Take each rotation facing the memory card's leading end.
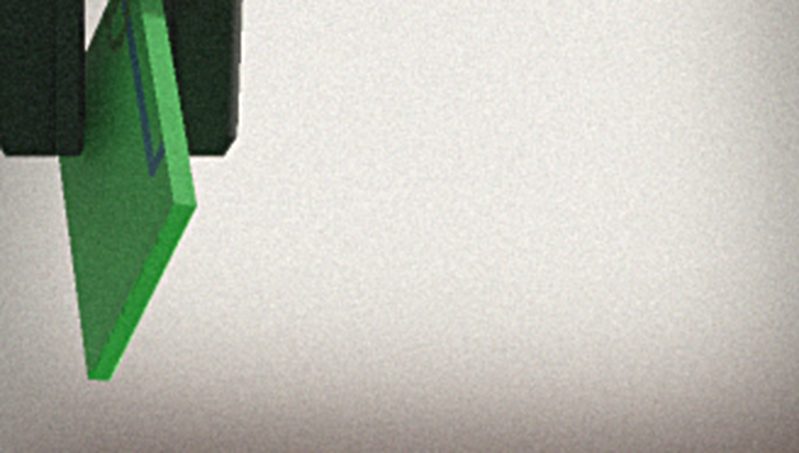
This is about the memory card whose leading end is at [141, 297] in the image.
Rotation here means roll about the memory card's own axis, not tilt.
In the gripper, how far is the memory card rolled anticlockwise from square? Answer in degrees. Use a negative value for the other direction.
-20
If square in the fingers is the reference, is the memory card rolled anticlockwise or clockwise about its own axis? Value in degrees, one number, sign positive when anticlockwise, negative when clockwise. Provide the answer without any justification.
-20
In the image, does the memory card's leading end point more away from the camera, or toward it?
toward
